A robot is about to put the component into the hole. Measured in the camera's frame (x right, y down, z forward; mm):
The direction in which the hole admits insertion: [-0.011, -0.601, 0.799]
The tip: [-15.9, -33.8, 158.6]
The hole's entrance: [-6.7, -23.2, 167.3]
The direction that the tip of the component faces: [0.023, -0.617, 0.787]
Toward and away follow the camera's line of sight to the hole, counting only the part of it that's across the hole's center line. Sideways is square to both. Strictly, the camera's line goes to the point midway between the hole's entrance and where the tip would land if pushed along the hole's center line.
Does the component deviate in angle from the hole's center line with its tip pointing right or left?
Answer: Right
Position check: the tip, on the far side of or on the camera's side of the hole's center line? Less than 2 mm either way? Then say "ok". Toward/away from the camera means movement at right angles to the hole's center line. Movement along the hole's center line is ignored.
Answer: Camera's side
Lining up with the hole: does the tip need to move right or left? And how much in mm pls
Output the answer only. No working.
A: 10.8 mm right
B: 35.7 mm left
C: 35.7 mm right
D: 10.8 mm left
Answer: A
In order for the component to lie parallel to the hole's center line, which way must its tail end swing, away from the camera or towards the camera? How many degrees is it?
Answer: Towards, 1°
